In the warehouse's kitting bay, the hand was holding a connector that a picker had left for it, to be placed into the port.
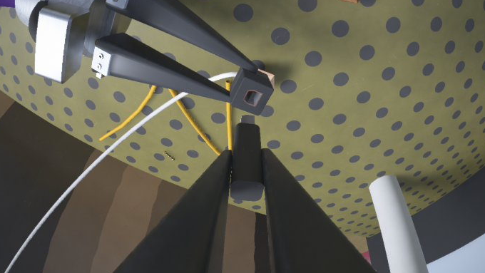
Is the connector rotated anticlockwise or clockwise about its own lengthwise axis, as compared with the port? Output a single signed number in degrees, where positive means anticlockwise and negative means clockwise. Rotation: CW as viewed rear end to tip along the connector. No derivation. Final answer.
18
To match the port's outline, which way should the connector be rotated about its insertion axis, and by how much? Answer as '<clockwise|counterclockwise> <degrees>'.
clockwise 18
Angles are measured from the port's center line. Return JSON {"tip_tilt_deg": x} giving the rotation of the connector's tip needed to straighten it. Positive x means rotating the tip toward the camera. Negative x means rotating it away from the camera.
{"tip_tilt_deg": 4}
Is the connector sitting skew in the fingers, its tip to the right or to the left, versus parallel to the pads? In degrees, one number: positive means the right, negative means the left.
0
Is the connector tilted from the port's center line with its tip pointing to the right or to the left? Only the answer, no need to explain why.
right
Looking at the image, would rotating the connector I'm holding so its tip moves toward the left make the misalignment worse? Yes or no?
No
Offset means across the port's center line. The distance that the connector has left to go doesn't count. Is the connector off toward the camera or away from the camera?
away from the camera
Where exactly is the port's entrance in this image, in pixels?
(252, 97)
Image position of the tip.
(247, 120)
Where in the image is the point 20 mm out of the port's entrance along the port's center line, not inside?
(256, 115)
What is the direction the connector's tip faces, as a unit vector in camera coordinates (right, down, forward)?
[-0.02, -0.50, 0.86]
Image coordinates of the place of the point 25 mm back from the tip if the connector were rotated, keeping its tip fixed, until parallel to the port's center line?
(251, 148)
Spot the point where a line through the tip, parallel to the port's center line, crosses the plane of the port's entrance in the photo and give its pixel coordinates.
(245, 109)
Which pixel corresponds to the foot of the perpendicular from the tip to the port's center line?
(254, 107)
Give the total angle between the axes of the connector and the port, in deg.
6
